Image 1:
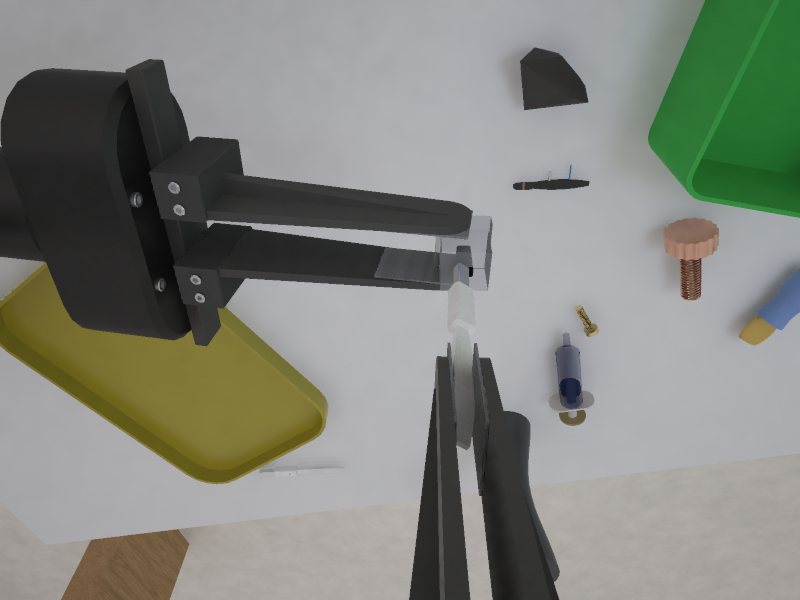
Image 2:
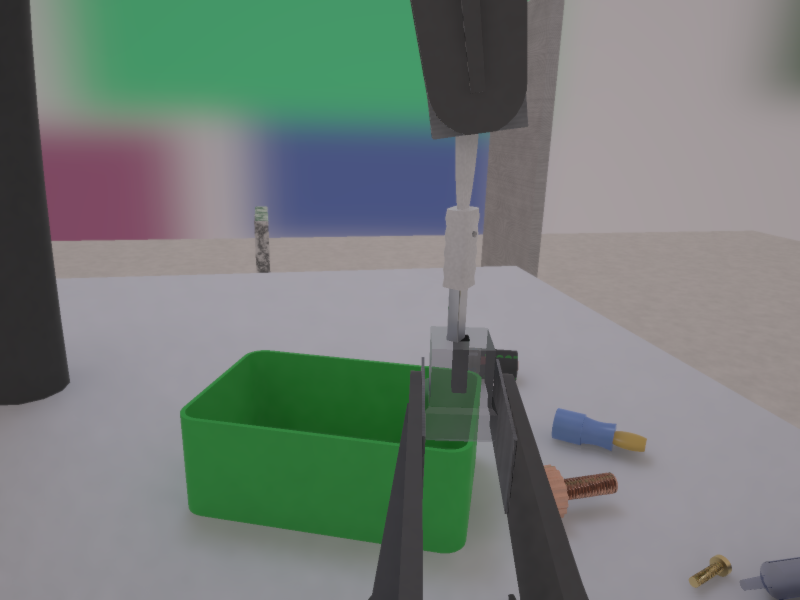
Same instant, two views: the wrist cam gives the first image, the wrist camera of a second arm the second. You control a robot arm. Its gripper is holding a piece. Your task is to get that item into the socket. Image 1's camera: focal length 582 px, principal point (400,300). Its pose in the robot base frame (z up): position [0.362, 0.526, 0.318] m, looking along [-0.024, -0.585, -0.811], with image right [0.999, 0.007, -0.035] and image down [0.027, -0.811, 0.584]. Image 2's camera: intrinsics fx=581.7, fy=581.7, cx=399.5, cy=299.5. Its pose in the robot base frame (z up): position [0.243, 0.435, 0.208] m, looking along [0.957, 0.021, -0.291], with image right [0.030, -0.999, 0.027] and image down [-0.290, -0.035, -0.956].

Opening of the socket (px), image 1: (465,271)
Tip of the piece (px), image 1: (461,268)
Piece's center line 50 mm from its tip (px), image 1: (461,372)
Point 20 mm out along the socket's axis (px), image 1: (469,308)
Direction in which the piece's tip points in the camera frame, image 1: [0.08, -0.58, 0.81]
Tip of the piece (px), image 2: (455,338)
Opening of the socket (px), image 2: (461,337)
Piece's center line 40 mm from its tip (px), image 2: (465,173)
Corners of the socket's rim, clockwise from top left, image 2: (453,334), (468,334), (469,341), (454,341)
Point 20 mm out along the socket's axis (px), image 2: (465,258)
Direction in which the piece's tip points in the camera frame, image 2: [-0.02, 0.94, 0.34]
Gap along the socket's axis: 0 mm
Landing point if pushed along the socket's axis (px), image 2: (455,339)
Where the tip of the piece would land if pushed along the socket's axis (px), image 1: (461,267)

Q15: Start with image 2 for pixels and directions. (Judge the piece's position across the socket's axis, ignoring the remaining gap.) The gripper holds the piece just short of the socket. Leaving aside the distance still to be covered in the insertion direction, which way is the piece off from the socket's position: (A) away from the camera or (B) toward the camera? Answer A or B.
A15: B

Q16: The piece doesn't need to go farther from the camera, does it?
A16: Yes, it does.

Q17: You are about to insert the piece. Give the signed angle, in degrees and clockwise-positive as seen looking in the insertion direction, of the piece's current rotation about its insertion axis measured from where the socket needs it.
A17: +31°

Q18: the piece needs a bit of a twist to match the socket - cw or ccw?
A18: ccw

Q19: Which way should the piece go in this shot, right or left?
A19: It should go right.

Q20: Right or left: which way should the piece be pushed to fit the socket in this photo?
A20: It should be pushed to the right.

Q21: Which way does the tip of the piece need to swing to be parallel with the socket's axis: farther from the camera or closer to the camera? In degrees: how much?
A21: Closer, 3°

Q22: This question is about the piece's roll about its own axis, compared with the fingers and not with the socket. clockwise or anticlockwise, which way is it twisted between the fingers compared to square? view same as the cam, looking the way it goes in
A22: clockwise

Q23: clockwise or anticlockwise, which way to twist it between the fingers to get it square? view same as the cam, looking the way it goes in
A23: anticlockwise

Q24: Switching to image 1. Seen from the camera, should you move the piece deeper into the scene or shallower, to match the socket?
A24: Deeper
